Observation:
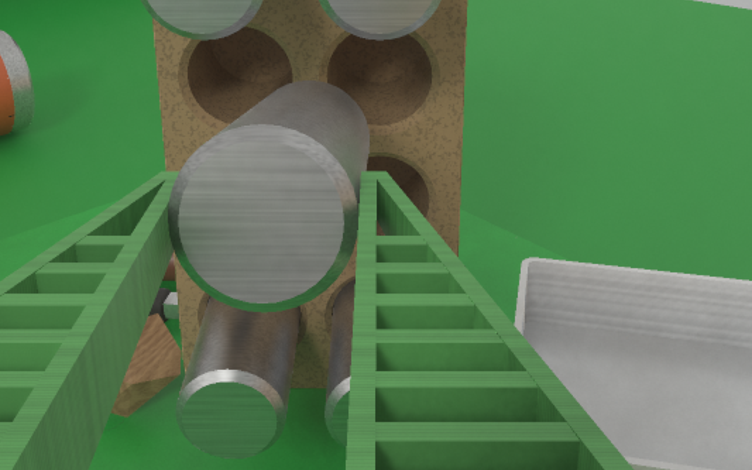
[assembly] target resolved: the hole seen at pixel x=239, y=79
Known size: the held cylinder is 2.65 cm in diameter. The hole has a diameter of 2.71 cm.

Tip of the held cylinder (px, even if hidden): (310, 138)
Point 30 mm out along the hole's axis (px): (219, 124)
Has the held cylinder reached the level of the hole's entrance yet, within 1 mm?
No
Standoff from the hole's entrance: 31.8 mm
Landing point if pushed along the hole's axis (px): (319, 89)
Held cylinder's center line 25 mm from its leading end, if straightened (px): (301, 189)
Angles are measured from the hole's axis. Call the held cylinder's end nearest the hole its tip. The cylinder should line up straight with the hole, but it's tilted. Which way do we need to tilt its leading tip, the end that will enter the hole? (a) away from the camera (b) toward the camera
b
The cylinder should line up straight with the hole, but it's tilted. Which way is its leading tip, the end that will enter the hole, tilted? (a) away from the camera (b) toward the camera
a
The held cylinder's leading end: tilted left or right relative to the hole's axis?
Right
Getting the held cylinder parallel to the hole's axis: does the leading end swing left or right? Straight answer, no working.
Left
